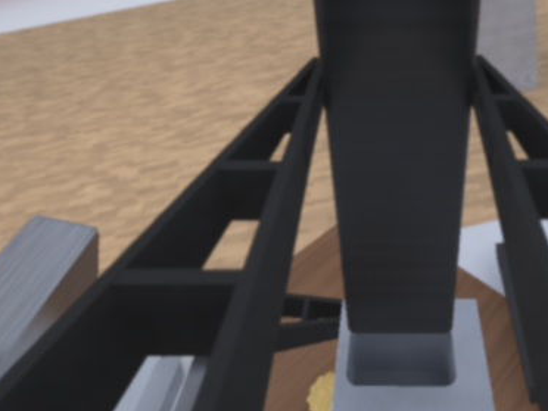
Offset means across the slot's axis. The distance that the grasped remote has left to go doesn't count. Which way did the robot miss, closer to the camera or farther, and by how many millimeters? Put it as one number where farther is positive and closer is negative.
+3.8 mm
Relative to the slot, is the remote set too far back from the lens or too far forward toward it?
Too far back from the lens, 3.8 mm.
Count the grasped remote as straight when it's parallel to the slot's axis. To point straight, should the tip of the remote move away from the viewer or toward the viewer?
toward
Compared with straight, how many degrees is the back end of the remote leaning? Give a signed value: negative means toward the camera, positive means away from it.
-4°
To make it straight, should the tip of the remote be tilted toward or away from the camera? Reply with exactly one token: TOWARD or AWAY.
TOWARD
